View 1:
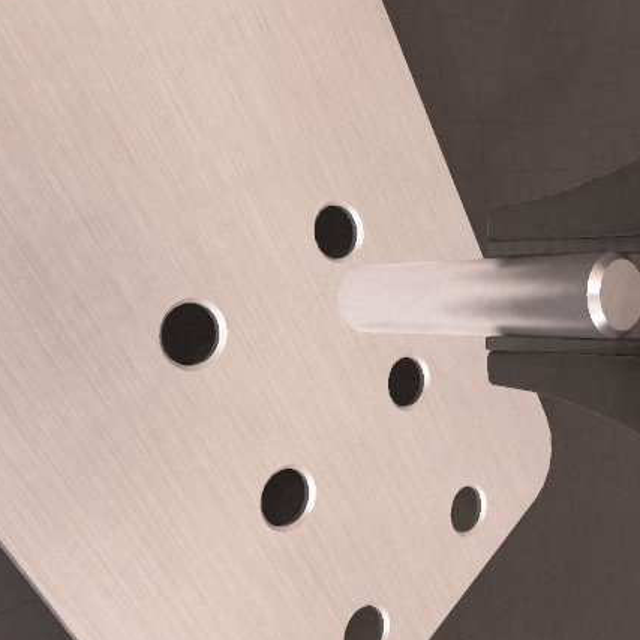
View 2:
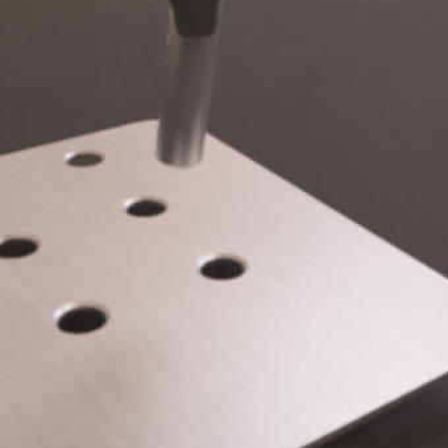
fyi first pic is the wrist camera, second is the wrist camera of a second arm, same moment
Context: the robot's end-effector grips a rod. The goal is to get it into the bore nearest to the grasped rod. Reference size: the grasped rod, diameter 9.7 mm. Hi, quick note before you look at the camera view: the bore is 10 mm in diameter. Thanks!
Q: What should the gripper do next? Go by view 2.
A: Tilt the rod's tail end 7 degrees left, pivoting on its tip. Shift the rod 9.1 mm right and 5.6 mm away from the camera. Then push it straight in.
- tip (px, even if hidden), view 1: (362, 298)
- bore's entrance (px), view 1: (194, 334)
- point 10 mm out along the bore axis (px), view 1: (232, 335)
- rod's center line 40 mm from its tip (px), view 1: (563, 295)
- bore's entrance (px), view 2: (222, 266)
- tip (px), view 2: (178, 161)
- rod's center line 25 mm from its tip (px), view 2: (191, 44)
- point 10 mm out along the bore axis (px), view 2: (222, 226)
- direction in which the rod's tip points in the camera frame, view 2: [-0.13, 0.92, 0.36]
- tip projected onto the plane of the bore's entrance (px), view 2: (180, 281)
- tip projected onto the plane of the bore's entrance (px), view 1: (245, 299)
